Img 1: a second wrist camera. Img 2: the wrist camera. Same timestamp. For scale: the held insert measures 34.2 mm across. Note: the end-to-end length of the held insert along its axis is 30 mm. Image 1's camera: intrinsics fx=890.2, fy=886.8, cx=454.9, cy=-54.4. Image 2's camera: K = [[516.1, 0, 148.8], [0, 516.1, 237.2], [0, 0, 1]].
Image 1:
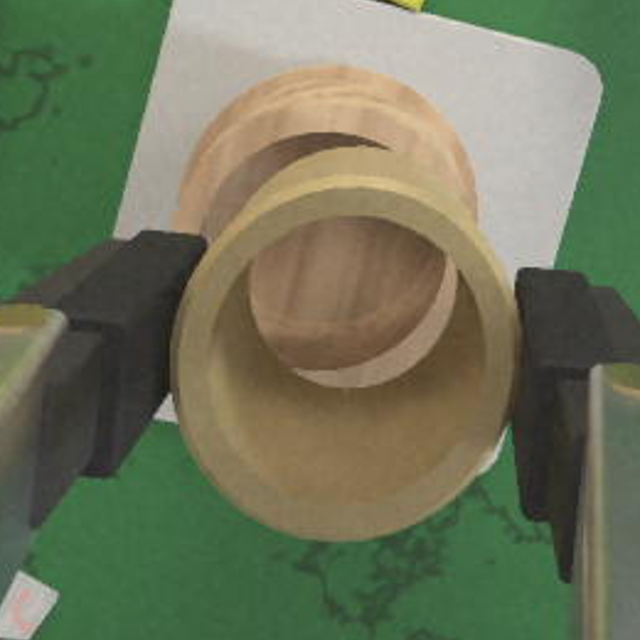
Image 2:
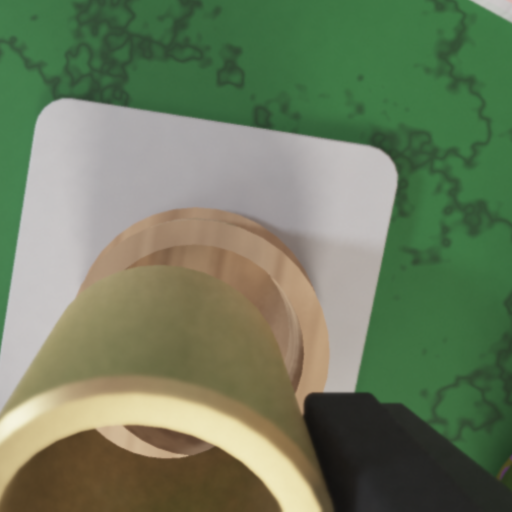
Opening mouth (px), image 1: [324, 252]
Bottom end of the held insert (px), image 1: [354, 280]
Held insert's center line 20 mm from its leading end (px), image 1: [351, 326]
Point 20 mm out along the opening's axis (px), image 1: [314, 323]
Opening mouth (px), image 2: [194, 351]
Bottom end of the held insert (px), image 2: [162, 378]
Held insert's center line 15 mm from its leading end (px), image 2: [153, 445]
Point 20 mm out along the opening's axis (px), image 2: [191, 395]
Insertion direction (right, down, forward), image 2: [0.10, -0.06, 0.99]
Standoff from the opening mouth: 11 mm
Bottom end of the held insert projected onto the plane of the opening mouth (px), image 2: [167, 357]
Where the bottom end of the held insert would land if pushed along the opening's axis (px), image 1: [355, 246]
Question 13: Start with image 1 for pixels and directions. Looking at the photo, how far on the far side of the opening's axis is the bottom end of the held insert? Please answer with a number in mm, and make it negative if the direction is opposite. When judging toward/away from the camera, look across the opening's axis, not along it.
-1
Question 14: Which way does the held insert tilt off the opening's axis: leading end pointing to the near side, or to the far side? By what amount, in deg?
11.7 deg to the far side
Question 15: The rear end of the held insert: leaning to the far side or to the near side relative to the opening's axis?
Near side
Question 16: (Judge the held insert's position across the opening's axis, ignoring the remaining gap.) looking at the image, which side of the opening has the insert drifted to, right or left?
right
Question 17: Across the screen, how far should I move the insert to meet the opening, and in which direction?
4 mm to the left
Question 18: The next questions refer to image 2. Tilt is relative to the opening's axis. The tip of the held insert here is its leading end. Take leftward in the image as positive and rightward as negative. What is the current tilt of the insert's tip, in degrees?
2.2°
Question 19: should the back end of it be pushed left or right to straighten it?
left
